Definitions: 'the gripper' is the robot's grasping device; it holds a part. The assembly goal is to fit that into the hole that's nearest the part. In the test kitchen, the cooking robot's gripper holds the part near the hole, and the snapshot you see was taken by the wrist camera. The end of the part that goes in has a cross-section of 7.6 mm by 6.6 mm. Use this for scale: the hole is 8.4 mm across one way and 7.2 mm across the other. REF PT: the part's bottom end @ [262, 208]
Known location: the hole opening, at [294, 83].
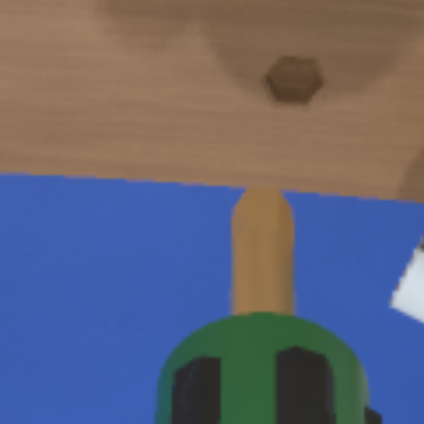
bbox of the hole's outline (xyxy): [266, 60, 322, 106]
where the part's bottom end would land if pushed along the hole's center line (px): [256, 79]
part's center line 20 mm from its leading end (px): [262, 300]

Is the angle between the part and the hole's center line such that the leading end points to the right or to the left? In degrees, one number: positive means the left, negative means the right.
-1.4

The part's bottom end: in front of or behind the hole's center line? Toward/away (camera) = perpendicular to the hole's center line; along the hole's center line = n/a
in front

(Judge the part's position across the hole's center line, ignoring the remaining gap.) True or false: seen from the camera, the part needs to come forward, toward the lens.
False

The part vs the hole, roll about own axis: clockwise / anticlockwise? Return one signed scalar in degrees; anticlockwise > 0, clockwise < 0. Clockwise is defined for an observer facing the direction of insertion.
+6.2
